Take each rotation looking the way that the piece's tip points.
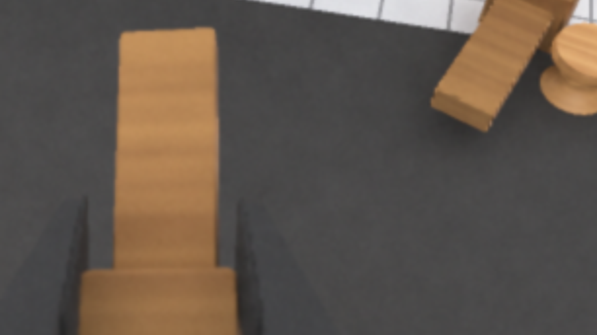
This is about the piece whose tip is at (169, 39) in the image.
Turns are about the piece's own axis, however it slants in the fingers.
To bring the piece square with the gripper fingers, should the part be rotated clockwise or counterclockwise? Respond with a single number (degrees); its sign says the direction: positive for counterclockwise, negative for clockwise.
-7.3

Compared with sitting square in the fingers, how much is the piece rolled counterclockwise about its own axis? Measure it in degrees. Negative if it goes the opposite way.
7.3

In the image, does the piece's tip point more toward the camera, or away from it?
away
